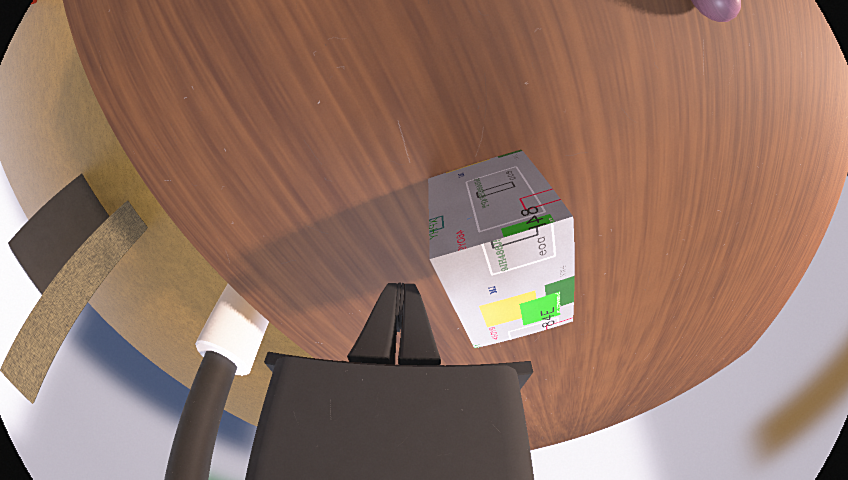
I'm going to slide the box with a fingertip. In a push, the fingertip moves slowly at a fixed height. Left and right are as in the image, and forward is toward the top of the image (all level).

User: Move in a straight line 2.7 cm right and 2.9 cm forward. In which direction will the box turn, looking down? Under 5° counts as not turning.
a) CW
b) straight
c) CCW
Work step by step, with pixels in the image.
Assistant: The push goes from [401, 291] to [459, 248].
In the image, it goes mostly right.
The center of mass is at [501, 248]. Projected to the push's height, it's at [510, 276].
The push's line passes above the center of mass.
Pushing right, above the center of mass, turns it clockwise.
Answer: a

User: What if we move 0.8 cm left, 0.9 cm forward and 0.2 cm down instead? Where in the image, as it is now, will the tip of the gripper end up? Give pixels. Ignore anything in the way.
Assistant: [385, 277]

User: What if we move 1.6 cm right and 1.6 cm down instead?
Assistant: [432, 270]

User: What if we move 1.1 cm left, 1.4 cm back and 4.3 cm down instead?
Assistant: [391, 256]

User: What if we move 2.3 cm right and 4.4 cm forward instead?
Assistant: [452, 219]
